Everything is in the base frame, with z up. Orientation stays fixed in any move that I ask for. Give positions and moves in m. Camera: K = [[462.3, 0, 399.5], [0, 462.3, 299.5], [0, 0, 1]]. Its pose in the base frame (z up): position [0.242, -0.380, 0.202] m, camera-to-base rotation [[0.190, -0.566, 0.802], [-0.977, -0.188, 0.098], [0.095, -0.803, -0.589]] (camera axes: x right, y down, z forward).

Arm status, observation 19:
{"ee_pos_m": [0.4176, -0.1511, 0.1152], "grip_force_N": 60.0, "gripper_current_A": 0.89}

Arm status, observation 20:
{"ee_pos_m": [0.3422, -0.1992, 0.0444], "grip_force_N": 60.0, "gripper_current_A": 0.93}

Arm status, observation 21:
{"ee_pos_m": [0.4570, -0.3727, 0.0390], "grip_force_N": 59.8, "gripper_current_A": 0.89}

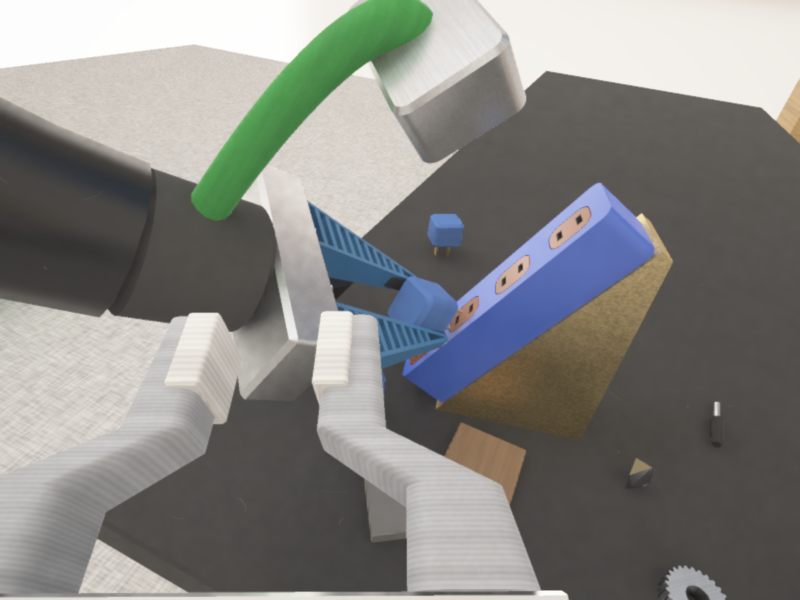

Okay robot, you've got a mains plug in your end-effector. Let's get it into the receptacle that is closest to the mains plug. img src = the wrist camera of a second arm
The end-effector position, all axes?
[0.4570, -0.3727, 0.0390]
